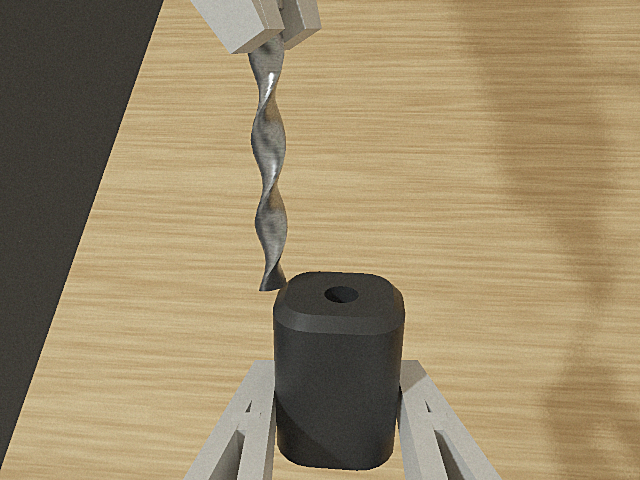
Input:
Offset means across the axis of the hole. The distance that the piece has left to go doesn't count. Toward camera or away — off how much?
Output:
2.3 mm away from the camera.

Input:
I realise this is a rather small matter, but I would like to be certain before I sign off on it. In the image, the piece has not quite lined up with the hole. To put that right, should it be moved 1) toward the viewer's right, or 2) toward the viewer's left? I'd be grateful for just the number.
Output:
1

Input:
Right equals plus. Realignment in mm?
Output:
11.0 mm
